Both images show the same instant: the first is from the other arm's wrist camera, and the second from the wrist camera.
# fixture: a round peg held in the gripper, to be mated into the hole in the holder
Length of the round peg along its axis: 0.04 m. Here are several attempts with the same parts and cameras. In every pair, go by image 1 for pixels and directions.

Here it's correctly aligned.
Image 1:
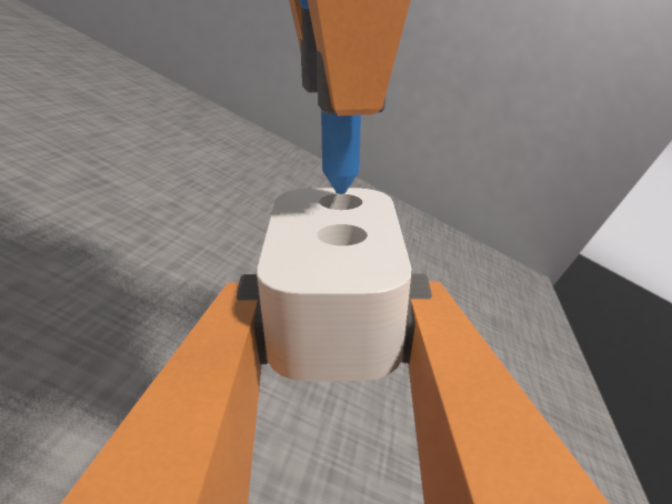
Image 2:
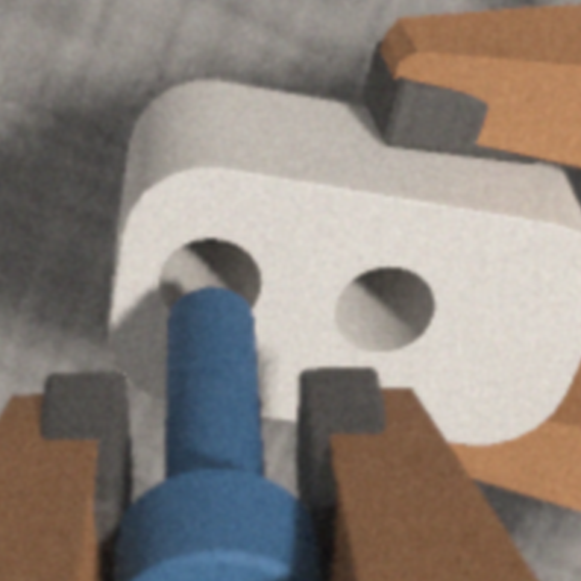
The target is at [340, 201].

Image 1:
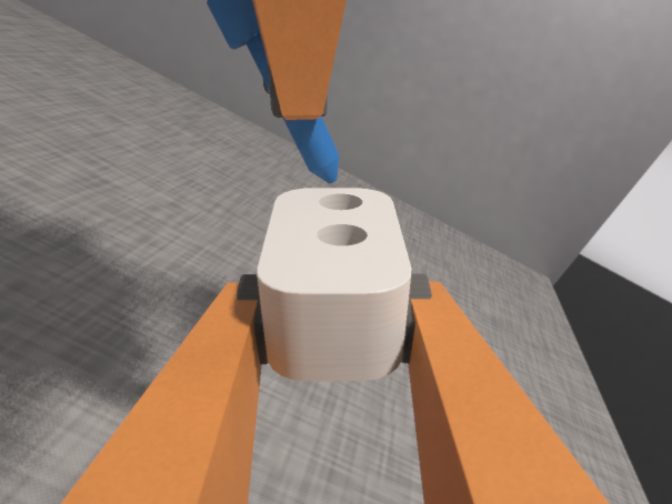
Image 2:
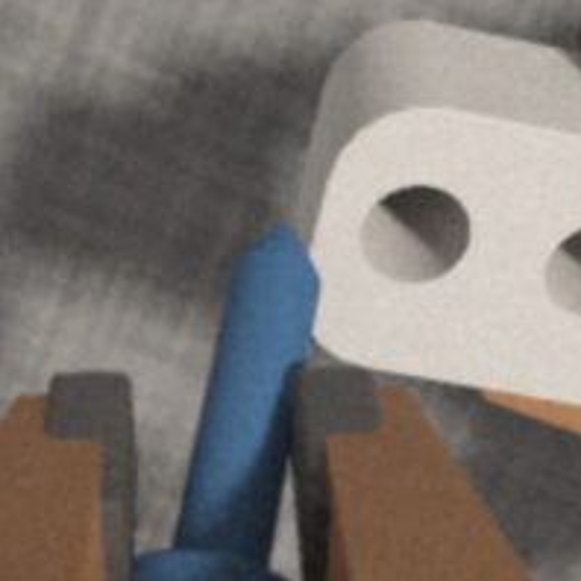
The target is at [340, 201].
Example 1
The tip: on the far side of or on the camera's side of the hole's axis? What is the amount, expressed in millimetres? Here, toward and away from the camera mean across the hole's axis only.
10.7 mm to the far side
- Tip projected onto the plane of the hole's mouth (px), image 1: [332, 184]
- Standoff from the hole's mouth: 0.6 mm
